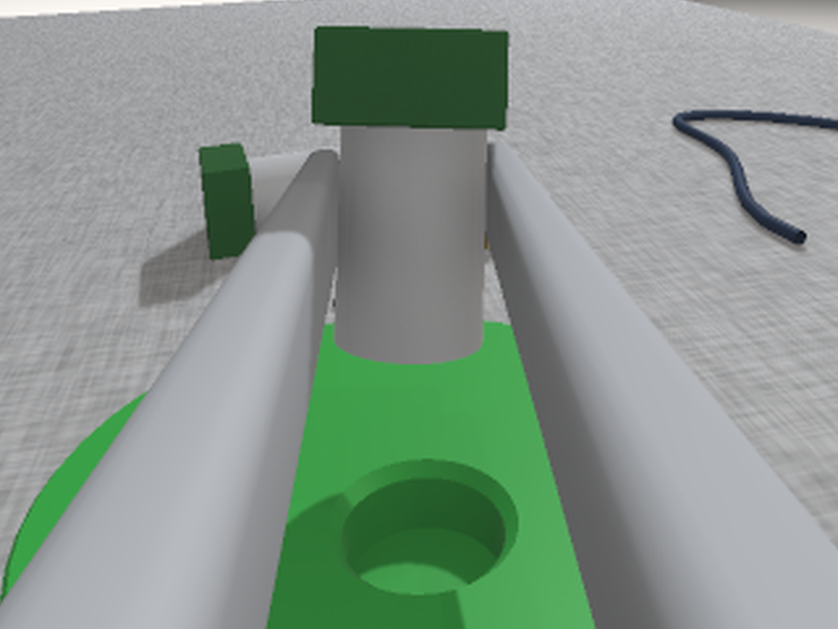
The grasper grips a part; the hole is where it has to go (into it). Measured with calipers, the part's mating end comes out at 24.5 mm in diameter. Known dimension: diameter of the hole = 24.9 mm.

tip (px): (408, 338)
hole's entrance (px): (422, 518)
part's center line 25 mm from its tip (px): (412, 186)
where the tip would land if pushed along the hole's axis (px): (413, 464)
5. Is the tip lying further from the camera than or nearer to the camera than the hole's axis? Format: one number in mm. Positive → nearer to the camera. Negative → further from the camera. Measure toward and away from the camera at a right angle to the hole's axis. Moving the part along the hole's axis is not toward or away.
-13.2
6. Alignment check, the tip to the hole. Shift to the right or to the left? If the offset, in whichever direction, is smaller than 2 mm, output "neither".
neither
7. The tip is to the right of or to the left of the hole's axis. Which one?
left
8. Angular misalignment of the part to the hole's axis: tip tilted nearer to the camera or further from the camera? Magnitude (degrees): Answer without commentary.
9° nearer
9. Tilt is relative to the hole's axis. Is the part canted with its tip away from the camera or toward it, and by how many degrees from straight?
Tip toward the camera, 9°
